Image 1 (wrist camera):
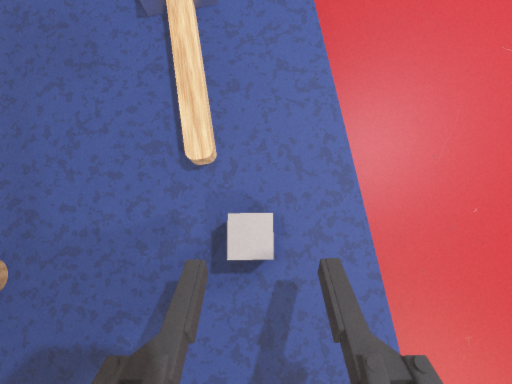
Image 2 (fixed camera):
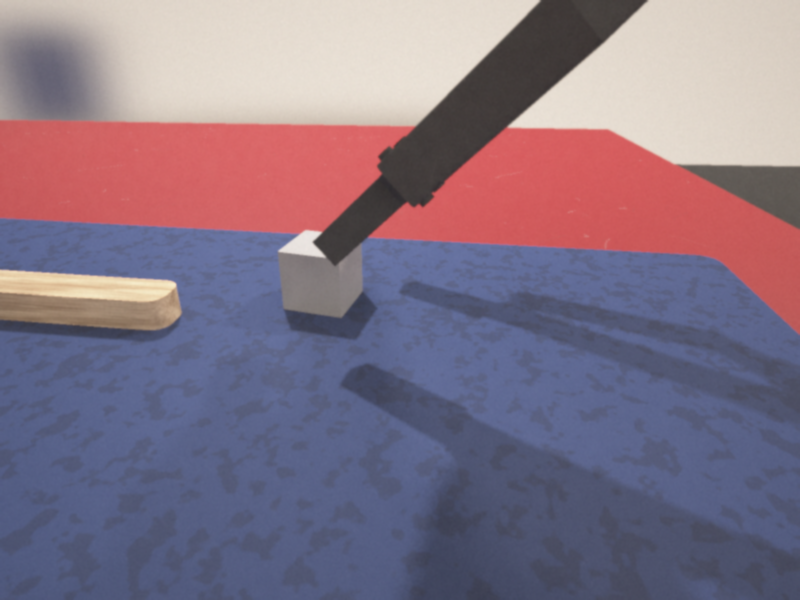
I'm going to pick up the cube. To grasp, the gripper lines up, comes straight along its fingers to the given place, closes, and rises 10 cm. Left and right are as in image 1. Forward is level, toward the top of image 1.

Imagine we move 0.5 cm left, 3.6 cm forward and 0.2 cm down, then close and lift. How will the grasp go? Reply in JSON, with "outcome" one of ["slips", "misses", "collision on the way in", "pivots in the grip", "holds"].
{"outcome": "misses"}
